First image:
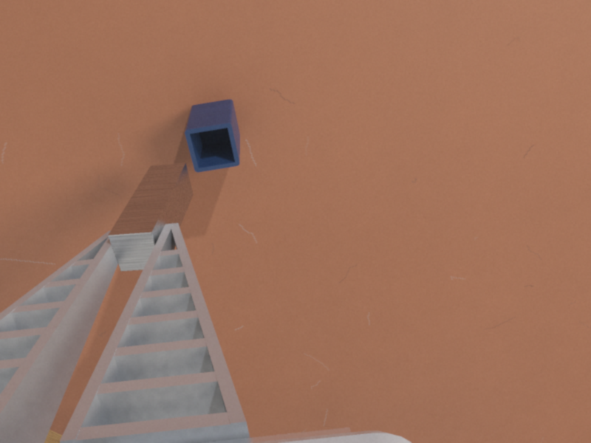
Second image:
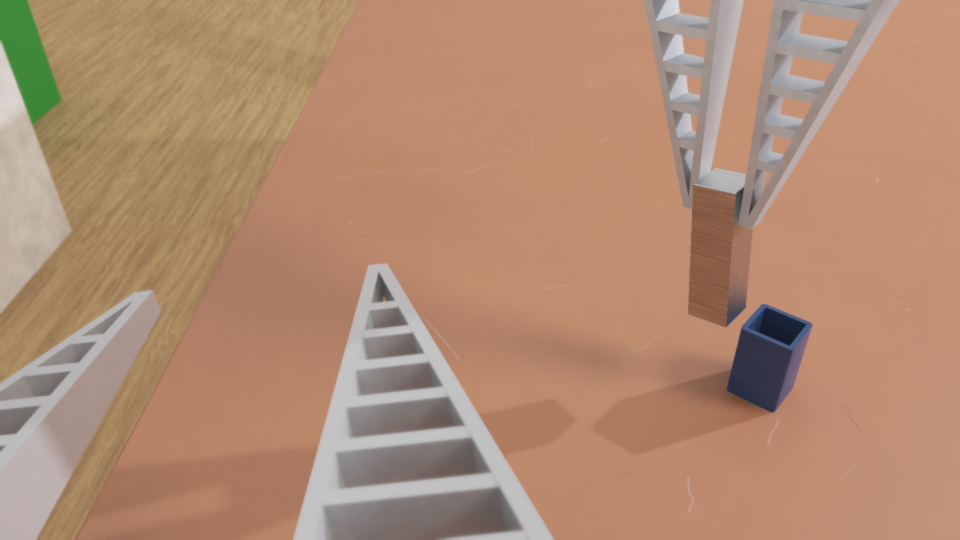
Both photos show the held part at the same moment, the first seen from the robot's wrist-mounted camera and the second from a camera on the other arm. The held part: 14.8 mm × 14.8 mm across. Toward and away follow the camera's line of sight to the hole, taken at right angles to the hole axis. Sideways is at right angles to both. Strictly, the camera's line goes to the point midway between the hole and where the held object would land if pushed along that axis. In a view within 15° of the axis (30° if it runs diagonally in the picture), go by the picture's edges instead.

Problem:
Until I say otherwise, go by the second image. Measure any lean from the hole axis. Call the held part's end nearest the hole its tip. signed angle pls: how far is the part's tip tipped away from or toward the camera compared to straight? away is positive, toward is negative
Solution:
-2°
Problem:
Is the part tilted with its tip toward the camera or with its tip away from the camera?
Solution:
It's tilted 2° with its tip toward the camera.
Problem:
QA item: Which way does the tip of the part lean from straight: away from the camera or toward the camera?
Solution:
The tip leans 2° toward the camera.
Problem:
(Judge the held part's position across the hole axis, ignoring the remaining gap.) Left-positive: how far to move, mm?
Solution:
-21 mm
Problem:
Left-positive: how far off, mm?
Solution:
21 mm
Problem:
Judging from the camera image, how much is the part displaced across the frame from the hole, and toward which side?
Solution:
21 mm toward the left
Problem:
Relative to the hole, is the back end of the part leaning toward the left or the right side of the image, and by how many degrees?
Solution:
Toward the left side, 7 degrees
